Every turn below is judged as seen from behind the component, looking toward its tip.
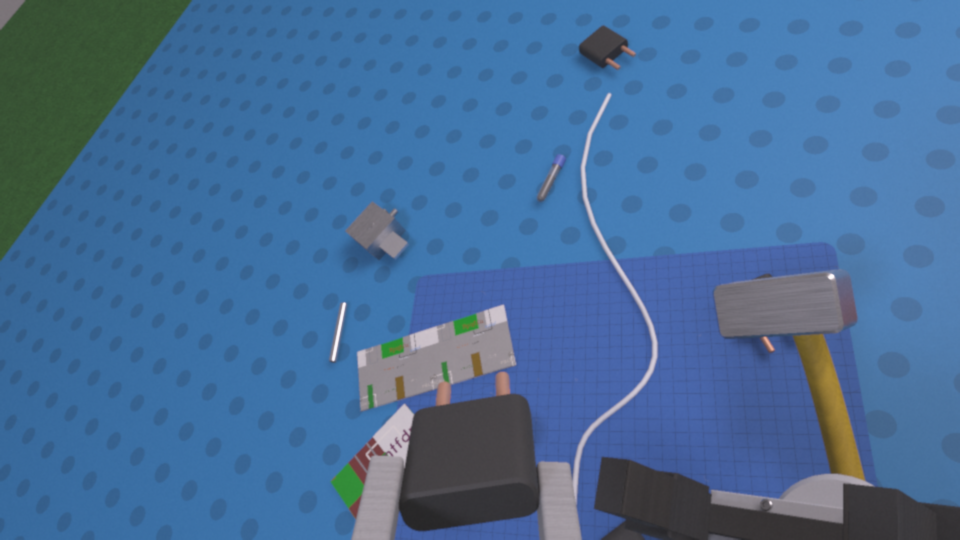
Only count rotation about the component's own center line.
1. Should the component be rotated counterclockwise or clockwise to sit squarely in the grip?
clockwise

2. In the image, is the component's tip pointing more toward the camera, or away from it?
away

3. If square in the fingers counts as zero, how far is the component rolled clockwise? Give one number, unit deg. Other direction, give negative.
-14
